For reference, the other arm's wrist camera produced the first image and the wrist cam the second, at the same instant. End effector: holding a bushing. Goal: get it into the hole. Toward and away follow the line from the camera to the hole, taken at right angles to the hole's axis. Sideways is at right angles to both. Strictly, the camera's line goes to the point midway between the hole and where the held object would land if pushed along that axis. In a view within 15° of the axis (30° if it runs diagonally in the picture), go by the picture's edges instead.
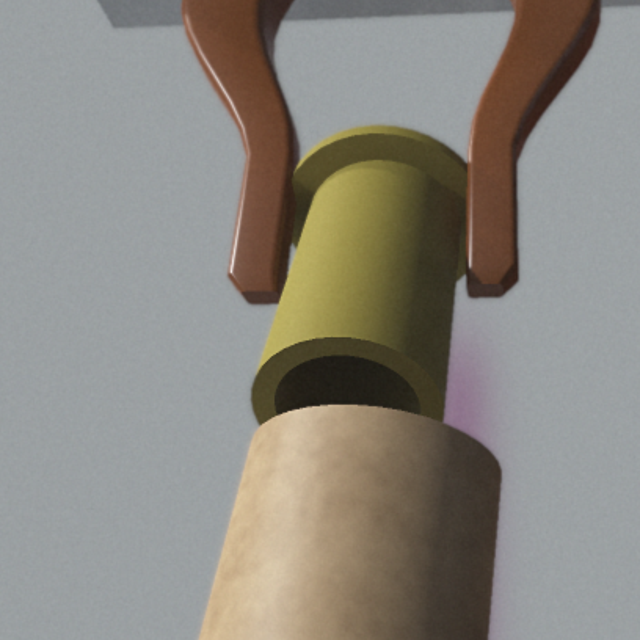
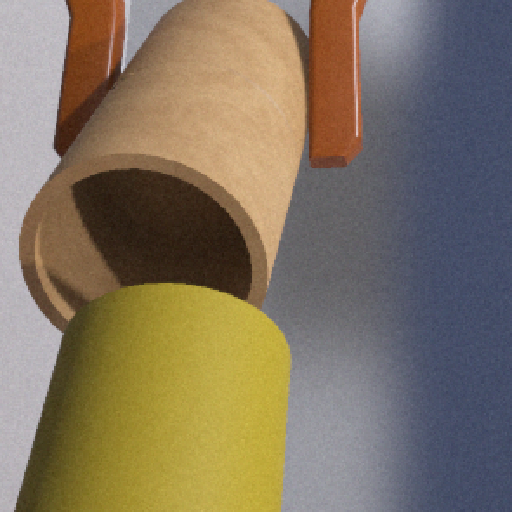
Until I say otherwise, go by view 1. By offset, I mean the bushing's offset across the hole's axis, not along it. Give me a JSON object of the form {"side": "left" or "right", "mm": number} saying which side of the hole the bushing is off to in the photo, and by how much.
{"side": "left", "mm": 3.5}
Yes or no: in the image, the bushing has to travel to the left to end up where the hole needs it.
No
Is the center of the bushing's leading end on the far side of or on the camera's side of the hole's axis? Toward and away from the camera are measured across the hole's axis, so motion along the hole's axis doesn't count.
Far side
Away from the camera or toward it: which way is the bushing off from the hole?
away
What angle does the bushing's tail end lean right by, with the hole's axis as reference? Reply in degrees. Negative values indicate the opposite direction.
0
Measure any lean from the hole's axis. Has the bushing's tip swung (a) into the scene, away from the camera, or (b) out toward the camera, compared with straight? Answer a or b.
b
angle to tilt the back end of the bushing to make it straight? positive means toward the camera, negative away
+16°
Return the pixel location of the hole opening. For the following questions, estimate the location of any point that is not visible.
[377, 465]
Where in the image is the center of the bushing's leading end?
[348, 408]
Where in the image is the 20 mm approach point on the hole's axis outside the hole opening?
[409, 279]
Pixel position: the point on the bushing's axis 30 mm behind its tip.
[385, 226]
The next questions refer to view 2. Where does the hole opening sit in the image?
[142, 265]
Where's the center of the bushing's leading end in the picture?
[177, 357]
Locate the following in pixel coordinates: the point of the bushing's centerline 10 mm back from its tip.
[156, 477]
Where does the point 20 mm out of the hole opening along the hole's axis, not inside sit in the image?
[62, 440]
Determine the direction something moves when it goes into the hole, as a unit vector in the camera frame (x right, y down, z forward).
[0.07, -0.35, 0.93]
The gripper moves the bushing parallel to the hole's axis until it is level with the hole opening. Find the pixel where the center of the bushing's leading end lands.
[196, 301]
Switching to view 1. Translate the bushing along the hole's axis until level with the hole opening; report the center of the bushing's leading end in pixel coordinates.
[333, 479]
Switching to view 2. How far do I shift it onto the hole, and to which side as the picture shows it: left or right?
5.4 mm to the left
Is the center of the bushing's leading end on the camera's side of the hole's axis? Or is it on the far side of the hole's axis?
Far side
